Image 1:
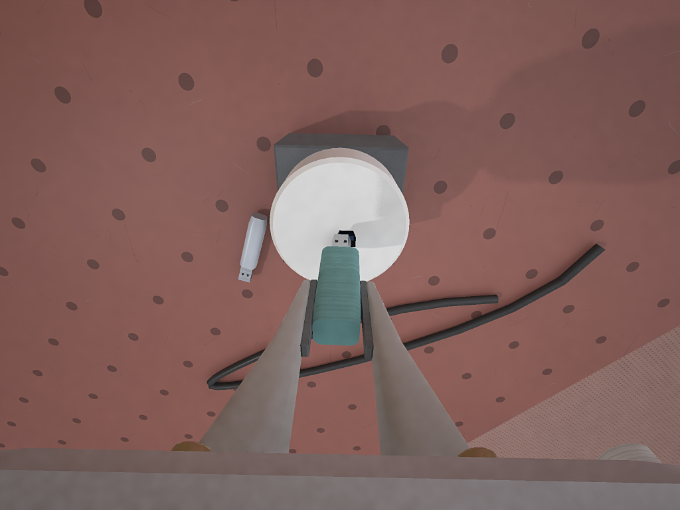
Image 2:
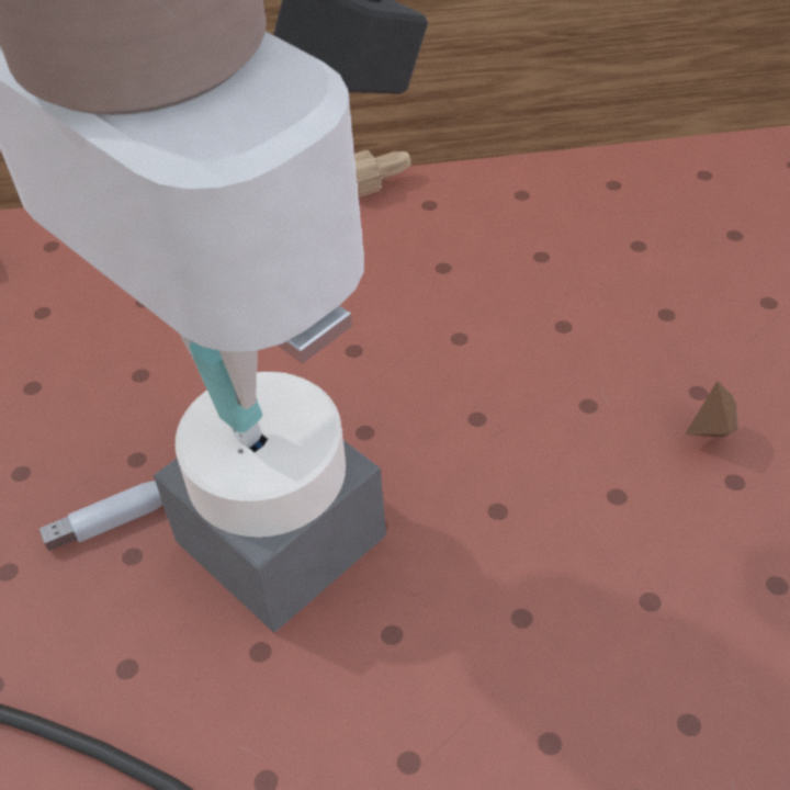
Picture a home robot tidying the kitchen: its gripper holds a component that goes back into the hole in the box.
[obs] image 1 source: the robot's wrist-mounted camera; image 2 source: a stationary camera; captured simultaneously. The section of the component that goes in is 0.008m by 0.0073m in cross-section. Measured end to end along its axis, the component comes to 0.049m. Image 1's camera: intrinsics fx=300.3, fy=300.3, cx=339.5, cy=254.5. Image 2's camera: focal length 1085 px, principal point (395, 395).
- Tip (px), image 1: (341, 241)
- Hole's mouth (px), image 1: (346, 238)
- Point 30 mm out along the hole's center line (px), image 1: (347, 277)
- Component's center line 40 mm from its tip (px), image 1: (337, 309)
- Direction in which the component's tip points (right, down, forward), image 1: [0.03, -0.57, 0.82]
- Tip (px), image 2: (249, 435)
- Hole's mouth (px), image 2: (255, 440)
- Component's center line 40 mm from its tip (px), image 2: (219, 364)
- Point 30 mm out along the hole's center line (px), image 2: (242, 383)
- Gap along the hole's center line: 2 mm
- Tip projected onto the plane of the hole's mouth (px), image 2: (250, 438)
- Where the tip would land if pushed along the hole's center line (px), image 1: (341, 239)
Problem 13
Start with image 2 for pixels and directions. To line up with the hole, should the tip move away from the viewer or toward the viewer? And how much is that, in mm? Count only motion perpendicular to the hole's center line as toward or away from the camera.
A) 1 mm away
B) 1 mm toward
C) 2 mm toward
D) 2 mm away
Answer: C
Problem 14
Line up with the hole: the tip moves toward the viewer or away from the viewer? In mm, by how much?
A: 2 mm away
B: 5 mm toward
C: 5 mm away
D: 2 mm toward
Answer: D
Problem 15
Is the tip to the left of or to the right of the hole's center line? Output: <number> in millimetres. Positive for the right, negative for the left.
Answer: -1
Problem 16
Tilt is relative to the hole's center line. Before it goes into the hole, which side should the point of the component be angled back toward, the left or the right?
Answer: It should be angled back toward the left.
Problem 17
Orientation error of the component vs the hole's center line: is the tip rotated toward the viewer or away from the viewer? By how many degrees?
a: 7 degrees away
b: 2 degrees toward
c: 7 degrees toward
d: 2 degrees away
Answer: d
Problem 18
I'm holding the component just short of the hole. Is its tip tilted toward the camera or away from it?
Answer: Away from the camera.
